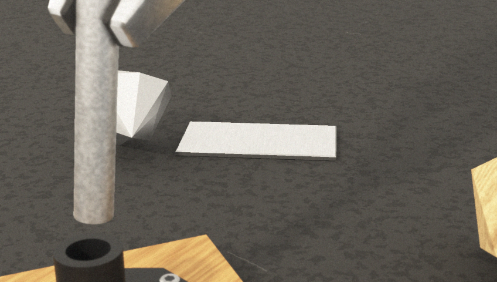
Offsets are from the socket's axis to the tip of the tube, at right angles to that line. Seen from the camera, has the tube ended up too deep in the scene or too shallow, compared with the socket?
Too shallow

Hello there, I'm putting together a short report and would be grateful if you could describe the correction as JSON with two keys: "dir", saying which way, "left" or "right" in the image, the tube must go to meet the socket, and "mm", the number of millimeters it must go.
{"dir": "left", "mm": 2.4}

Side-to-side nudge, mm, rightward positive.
-2.4 mm

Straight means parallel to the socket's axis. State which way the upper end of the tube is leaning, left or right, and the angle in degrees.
Right, 6 degrees
